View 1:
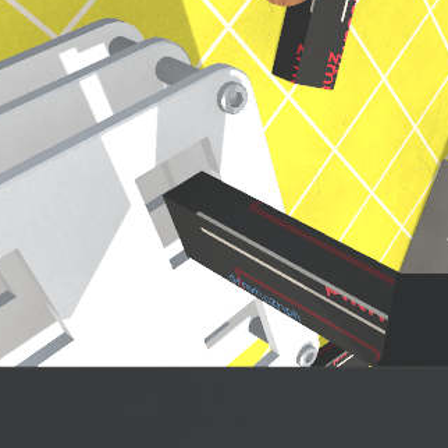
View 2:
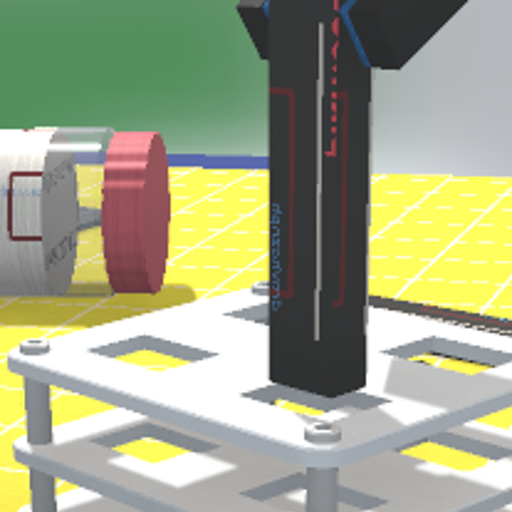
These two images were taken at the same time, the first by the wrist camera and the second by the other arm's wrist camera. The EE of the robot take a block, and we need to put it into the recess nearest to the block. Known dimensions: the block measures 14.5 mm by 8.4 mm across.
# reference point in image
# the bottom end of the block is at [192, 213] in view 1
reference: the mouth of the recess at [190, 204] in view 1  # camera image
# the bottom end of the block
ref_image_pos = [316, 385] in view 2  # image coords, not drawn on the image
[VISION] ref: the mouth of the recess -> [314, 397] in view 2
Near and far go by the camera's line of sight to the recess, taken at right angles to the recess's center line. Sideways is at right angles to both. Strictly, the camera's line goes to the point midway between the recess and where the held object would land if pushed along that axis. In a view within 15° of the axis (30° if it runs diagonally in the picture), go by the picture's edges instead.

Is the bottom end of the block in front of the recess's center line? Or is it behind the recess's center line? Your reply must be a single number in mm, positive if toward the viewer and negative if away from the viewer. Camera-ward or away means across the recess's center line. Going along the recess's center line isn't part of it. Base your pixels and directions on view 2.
-1.1

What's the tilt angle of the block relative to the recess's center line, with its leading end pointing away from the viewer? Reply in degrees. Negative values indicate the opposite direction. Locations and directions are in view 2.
-0.1

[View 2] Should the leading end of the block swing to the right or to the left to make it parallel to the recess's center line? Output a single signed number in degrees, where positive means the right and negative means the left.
-0.1

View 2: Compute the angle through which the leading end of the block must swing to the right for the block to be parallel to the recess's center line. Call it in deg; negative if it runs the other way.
-0.1
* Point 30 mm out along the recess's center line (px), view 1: [307, 268]
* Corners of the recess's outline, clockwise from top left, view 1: [133, 179], [207, 135], [237, 225], [173, 270]
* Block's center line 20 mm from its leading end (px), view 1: [269, 255]
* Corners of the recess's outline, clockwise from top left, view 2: [237, 395], [300, 375], [393, 400], [329, 422]
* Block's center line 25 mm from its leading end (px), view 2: [318, 236]
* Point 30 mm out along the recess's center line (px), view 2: [316, 217]
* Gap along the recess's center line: 1.8 mm
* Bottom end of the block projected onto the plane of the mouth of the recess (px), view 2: [316, 395]
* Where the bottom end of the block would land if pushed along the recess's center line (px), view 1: [186, 209]
